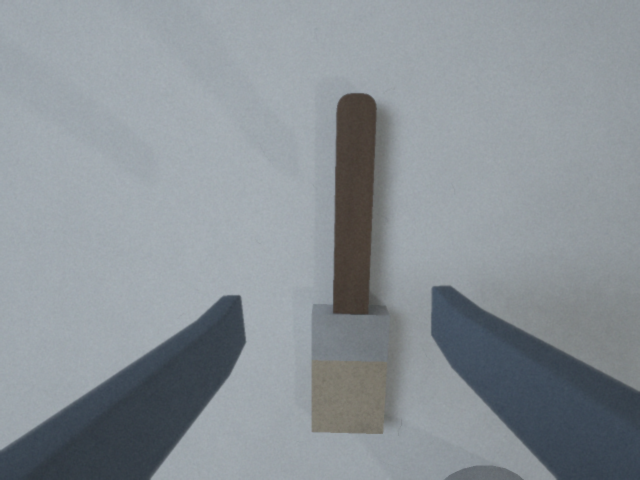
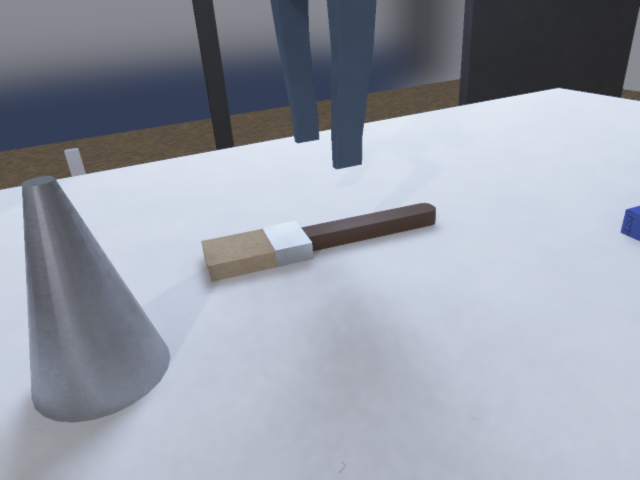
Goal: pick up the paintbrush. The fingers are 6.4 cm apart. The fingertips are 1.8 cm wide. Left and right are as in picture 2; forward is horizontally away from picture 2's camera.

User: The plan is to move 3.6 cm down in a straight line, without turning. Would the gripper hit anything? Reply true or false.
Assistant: false
